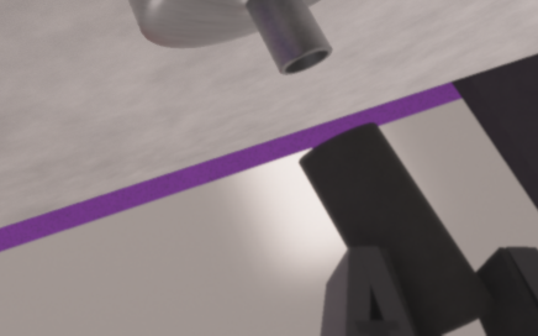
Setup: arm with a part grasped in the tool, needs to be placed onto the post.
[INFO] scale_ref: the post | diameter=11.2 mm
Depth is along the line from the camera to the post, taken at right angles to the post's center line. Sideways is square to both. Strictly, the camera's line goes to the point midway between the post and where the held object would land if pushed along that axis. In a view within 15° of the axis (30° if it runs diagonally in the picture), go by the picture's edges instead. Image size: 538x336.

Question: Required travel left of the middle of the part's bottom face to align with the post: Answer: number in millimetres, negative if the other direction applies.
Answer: -2.3

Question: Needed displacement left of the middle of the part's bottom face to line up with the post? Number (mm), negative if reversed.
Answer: -2.3

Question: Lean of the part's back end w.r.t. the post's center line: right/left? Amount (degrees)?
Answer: right, 4°

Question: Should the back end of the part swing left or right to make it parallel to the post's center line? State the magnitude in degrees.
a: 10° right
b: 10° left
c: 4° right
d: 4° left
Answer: d

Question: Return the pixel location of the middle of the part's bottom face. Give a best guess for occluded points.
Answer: [336, 142]

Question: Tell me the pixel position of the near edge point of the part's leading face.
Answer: [332, 136]

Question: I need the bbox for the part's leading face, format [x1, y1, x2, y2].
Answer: [297, 121, 375, 162]

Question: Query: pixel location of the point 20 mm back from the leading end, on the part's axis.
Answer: [403, 251]

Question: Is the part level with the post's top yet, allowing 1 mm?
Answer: no

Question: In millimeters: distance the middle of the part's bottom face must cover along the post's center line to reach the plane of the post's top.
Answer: 15.8 mm

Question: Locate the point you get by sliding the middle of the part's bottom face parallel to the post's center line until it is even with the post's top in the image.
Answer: [296, 67]

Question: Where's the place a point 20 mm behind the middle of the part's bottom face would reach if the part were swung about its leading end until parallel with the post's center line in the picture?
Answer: [396, 254]
